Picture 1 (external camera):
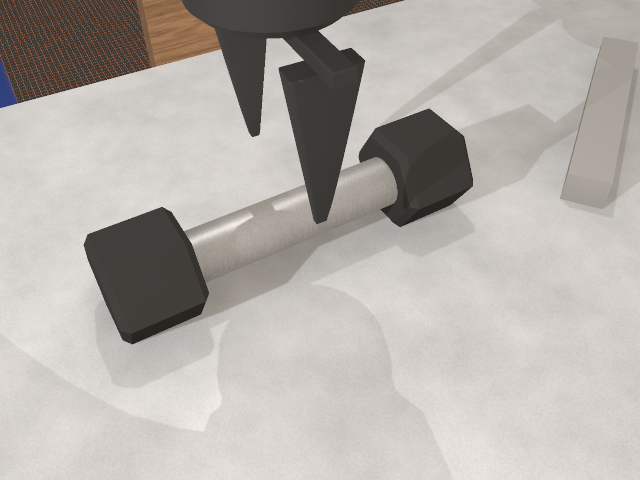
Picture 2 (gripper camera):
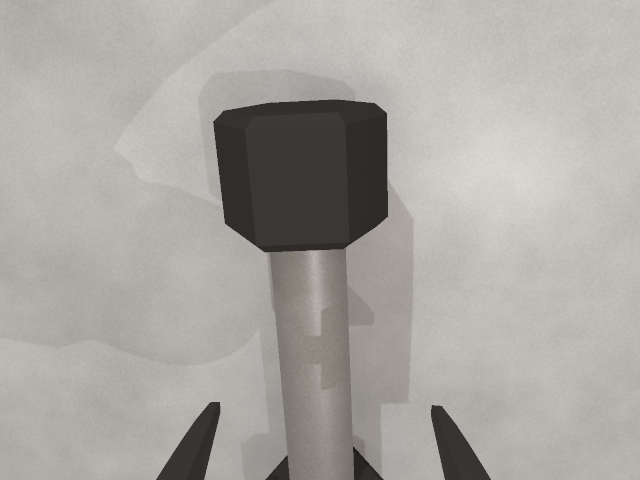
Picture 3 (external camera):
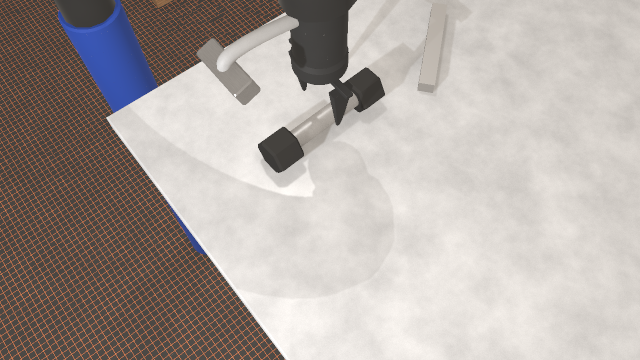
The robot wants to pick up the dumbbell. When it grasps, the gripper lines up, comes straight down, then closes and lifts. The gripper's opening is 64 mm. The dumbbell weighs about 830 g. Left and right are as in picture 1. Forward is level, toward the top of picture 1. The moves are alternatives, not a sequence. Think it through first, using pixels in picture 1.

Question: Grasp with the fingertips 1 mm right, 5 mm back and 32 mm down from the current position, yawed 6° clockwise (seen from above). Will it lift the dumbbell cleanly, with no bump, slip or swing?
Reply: Open fingertips: (269, 194) and (315, 285)
Their height above the table: 12 mm
Way in: clear.
The fingers overlap it by 22 mm from their tips.
Width at the pads: 24 mm
Once gripped, the pads press on it about 10° from head-on.
Weight: about 830 g
Center of mass: (291, 217), 1 mm horizontally from the middle of where it's gripped
The pads can hold that.
Answer: Yes

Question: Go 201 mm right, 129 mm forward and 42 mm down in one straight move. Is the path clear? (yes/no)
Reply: Path of the gripper's tip: (284, 175) to (624, 90)
Height above the table: 44 mm to 2 mm
After 160 mm, a finger hits the steel bar at (575, 146).
Answer: no
